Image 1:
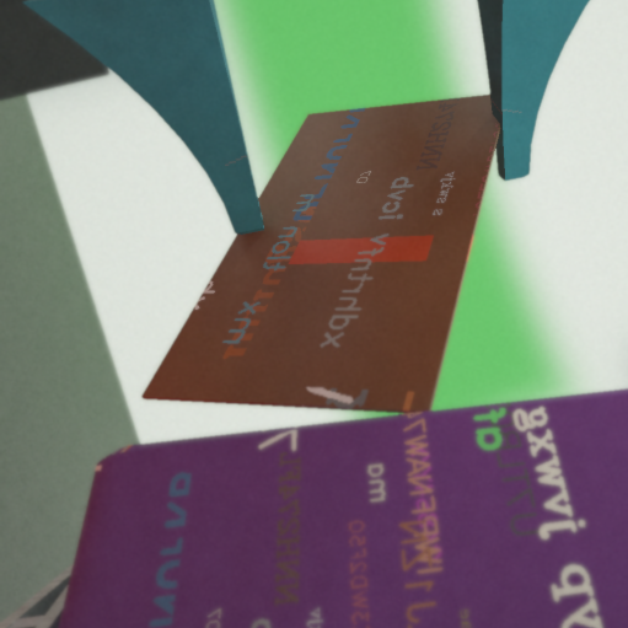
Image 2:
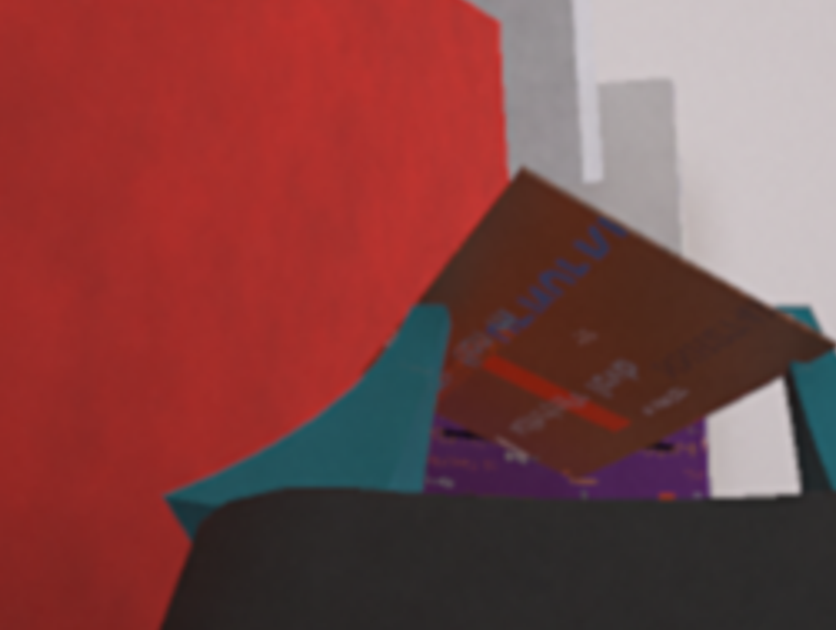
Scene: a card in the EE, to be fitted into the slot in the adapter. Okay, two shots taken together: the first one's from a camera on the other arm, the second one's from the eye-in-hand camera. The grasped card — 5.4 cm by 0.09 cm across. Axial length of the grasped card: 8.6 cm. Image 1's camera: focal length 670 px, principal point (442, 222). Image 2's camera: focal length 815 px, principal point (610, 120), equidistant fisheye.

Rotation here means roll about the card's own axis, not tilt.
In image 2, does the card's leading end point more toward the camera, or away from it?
Away
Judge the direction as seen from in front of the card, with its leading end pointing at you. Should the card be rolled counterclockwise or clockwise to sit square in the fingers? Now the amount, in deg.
Clockwise, 16°
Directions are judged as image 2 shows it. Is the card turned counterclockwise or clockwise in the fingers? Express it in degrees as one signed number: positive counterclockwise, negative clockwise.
-16
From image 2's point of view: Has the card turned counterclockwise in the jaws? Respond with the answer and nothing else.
No
